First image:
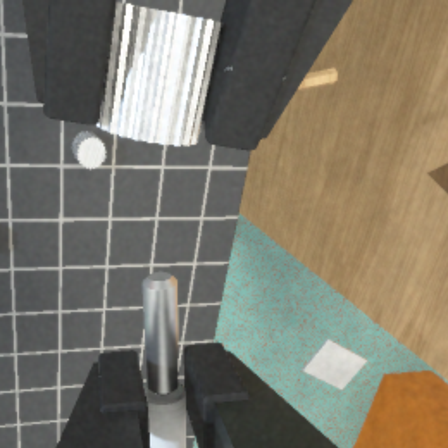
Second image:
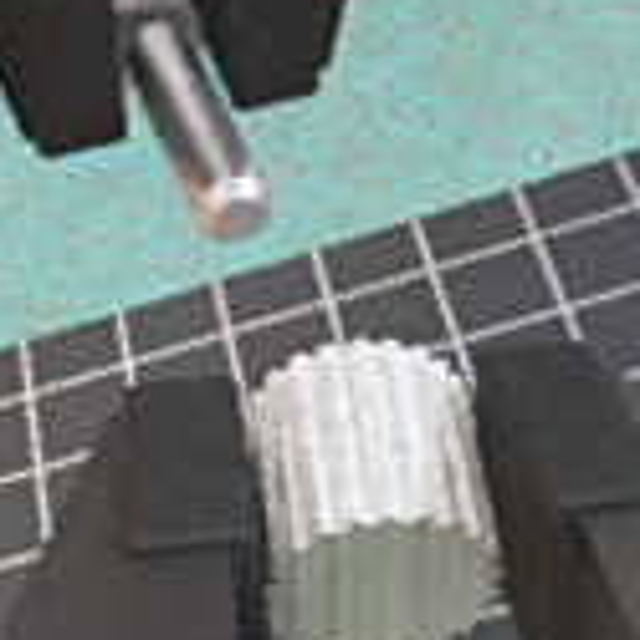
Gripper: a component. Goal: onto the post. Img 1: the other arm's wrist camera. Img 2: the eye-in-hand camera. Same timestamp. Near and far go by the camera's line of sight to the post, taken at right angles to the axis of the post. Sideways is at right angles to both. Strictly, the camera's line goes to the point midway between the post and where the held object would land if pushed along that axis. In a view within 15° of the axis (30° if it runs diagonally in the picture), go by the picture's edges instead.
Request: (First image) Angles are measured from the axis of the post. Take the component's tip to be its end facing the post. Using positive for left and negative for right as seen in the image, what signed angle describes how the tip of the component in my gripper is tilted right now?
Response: 13°
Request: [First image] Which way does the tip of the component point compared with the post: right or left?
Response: Left
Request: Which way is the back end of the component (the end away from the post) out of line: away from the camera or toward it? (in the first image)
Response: Away from the camera
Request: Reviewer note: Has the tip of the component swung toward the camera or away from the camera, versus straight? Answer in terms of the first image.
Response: The tip has swung 2° toward the camera.
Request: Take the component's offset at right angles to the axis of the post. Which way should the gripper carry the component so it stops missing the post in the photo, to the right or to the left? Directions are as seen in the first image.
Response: It should carry it to the right.
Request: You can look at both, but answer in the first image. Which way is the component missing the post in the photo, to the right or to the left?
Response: It's missing it to the left.
